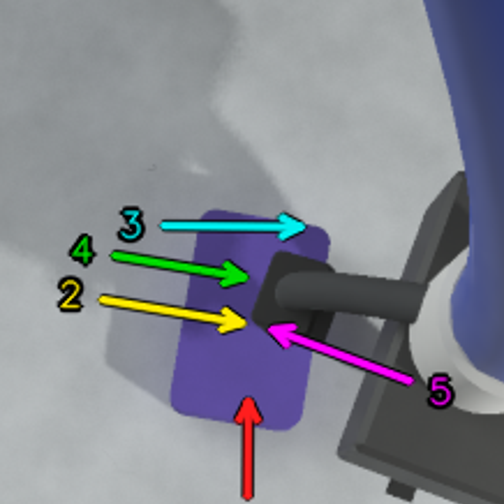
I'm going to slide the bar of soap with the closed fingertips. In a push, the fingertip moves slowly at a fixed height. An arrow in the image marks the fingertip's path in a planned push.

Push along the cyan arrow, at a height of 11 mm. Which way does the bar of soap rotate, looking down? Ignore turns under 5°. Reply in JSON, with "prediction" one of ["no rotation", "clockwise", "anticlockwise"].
{"prediction": "clockwise"}
